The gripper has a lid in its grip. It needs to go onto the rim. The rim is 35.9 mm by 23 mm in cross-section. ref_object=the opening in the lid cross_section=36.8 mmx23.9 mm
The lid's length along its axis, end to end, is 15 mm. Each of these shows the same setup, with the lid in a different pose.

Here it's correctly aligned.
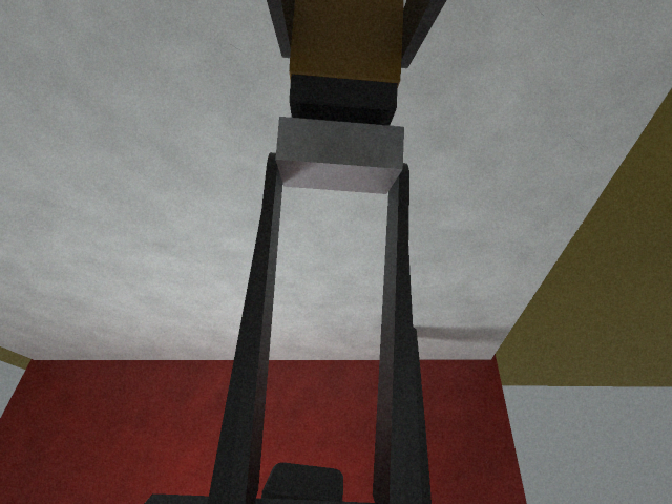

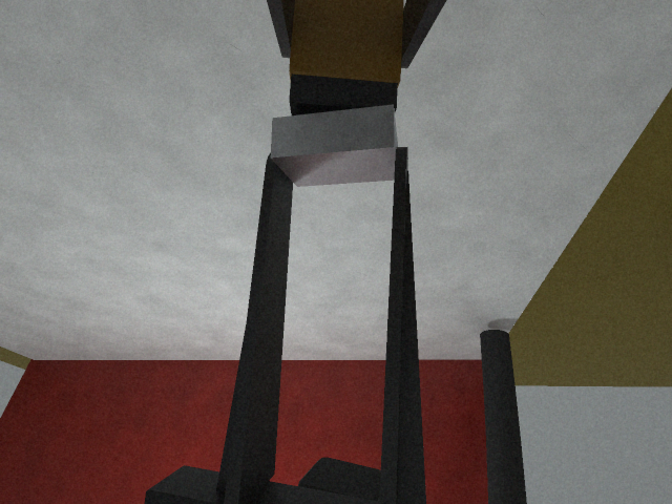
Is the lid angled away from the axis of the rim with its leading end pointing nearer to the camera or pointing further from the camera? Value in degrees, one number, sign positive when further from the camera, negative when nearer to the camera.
2
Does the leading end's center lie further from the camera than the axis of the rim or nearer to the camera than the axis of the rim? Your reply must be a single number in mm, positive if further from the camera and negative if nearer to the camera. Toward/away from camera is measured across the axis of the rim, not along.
0.3

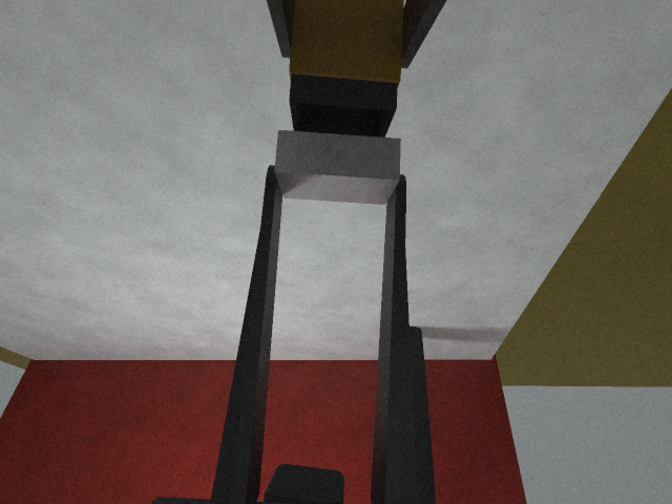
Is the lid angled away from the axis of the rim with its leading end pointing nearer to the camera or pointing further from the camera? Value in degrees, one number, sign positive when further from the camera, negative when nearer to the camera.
2
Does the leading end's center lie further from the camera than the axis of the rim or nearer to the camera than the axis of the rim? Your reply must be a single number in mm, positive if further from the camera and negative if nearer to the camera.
2.9

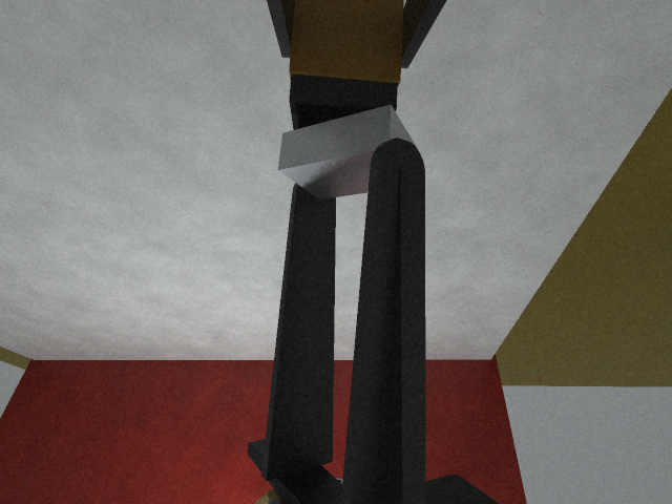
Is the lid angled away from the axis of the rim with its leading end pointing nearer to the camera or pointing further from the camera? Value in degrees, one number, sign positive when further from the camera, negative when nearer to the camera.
6
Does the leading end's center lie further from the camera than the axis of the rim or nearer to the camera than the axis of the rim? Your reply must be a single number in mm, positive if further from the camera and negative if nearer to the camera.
-0.7

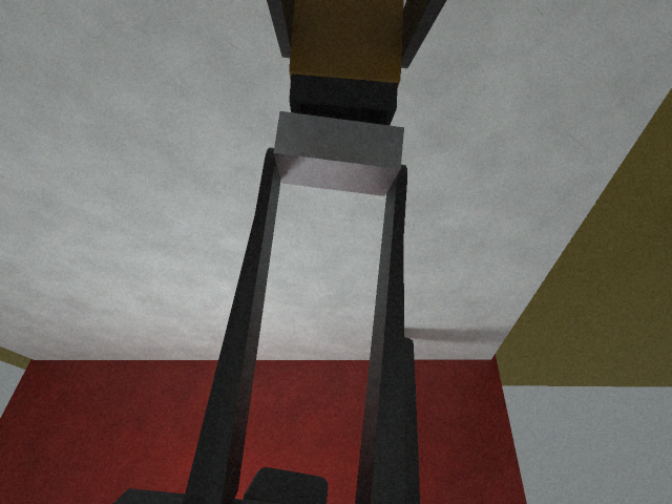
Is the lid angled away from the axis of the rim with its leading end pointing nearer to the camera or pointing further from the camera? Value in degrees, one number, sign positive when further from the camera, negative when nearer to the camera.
2
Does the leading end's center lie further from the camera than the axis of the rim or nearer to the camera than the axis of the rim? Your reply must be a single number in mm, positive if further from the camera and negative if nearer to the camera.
-0.1

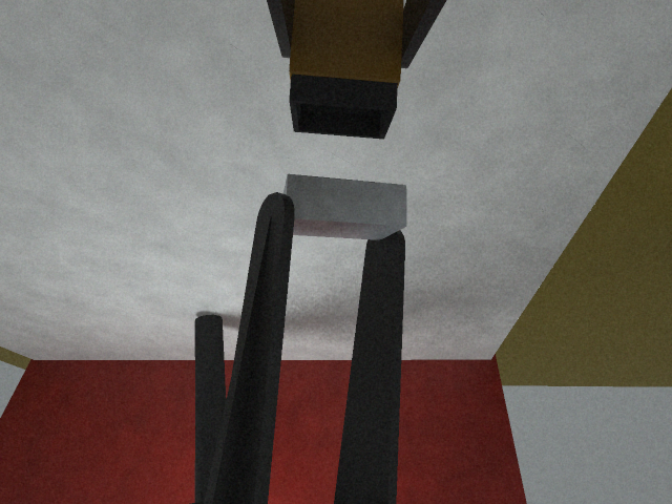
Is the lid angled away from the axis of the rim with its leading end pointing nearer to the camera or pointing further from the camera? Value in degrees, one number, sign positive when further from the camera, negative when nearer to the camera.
1
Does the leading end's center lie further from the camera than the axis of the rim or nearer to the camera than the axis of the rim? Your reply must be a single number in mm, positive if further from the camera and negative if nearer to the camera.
5.0

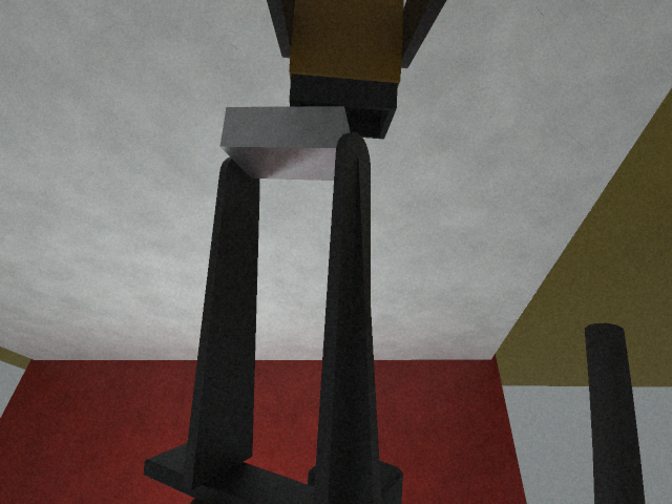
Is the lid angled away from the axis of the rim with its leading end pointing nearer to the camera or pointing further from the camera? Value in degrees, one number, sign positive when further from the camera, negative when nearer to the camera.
2
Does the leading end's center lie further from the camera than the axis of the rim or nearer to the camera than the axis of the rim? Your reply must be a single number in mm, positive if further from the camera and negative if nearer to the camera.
2.8

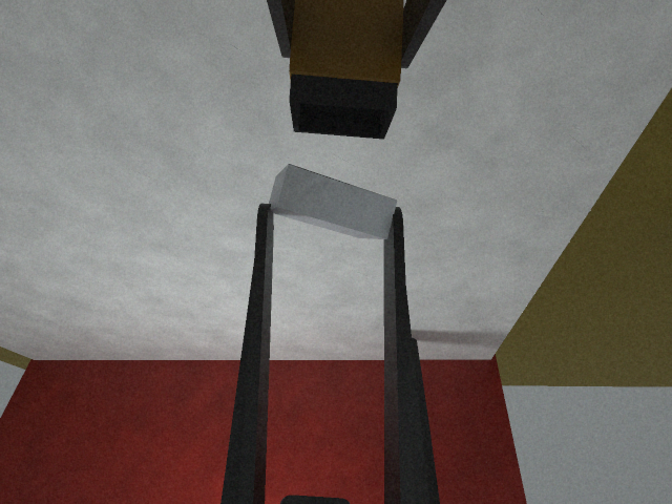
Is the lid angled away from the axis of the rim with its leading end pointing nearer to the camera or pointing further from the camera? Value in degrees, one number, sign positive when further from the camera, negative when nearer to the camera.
-6
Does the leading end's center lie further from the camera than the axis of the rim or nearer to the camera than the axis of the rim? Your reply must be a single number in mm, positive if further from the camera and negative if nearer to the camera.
7.7
